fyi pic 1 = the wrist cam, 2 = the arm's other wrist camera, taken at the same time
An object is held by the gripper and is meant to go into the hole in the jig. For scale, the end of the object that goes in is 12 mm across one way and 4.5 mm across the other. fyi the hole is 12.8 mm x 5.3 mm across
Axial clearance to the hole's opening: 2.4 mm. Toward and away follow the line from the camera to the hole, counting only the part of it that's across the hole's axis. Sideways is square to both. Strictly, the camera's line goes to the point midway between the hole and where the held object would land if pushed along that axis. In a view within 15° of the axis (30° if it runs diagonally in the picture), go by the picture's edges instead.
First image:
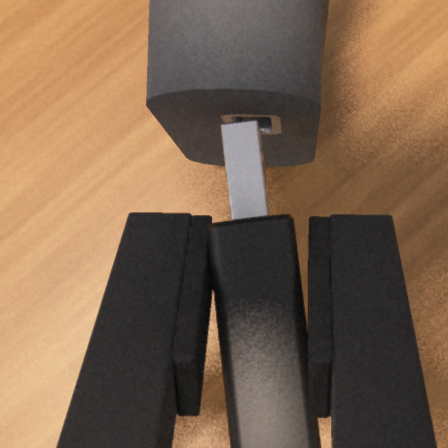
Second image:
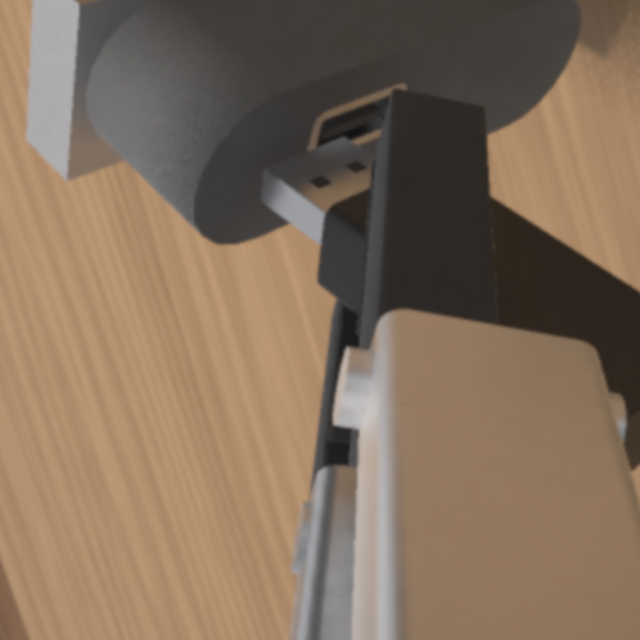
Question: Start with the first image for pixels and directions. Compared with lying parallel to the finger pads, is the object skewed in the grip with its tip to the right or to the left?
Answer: left

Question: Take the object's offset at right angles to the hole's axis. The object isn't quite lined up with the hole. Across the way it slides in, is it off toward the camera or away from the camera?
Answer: toward

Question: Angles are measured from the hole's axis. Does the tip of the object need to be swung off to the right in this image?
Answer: Yes.

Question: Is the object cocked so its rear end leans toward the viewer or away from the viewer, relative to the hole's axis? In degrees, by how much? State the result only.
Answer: 0 degrees

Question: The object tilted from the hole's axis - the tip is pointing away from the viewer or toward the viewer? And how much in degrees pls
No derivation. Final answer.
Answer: 0 degrees

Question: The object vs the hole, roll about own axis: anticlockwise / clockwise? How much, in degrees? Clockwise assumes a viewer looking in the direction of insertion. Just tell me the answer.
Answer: 0 degrees
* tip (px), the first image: (241, 129)
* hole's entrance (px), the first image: (252, 124)
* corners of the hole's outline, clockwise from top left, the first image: (230, 116), (270, 116), (273, 132), (236, 132)
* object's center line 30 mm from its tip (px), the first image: (269, 369)
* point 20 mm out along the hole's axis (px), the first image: (250, 271)
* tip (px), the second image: (302, 167)
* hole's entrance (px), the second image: (357, 122)
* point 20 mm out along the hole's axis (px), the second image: (476, 221)
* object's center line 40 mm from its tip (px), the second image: (580, 362)
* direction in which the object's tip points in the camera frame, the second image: [-0.72, -0.45, 0.53]
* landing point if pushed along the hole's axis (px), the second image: (288, 155)
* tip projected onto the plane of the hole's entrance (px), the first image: (241, 110)

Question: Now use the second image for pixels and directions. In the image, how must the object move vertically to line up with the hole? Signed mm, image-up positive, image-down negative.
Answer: +8.1 mm

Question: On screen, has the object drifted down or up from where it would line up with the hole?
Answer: Down

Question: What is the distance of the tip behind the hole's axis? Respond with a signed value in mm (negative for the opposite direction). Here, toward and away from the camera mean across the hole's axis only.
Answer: -6.8
